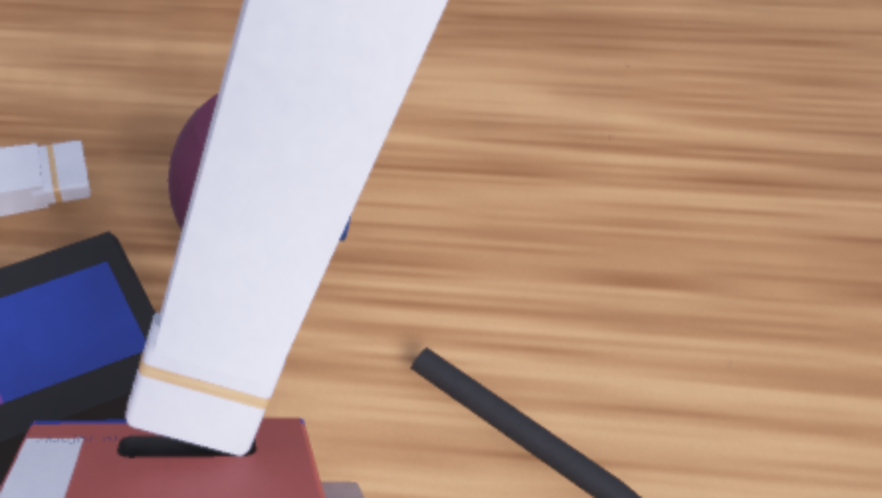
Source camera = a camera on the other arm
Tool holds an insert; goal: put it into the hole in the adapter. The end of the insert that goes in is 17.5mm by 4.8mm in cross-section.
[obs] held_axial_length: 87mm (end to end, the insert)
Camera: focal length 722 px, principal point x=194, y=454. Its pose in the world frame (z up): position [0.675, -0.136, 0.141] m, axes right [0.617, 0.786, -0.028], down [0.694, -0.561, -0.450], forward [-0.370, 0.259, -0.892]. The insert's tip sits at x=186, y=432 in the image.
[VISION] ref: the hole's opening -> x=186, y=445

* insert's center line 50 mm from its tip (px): x=328, y=30
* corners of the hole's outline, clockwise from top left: x=120, y=435, x=254, y=433, x=257, y=456, x=115, y=458
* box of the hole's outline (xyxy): [115, 433, 257, 458]
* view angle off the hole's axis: 63 deg
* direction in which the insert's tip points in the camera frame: [-0.30, 0.82, 0.48]
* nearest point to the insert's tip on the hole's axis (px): x=186, y=427
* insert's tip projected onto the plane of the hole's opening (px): x=186, y=451

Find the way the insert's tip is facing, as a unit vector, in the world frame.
[0.21, -0.57, -0.79]

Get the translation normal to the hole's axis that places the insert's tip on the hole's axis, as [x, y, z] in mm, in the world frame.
[-1.2, 0.8, -1.0]

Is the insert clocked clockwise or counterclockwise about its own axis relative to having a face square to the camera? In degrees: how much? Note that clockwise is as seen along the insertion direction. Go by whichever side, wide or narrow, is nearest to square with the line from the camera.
counterclockwise, 9 deg

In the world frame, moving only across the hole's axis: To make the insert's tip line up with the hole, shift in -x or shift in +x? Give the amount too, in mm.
-x, 1.2 mm

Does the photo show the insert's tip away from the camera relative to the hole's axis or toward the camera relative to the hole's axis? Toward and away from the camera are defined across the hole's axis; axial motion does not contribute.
toward

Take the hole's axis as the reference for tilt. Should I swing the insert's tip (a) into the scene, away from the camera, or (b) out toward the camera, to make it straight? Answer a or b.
b

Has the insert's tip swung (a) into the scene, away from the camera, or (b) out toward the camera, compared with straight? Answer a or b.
a

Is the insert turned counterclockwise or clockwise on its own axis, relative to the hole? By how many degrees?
counterclockwise, 2 deg

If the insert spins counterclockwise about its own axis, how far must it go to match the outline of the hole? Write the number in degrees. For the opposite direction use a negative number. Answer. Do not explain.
-2

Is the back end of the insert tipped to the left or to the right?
right

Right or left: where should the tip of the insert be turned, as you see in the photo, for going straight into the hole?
right
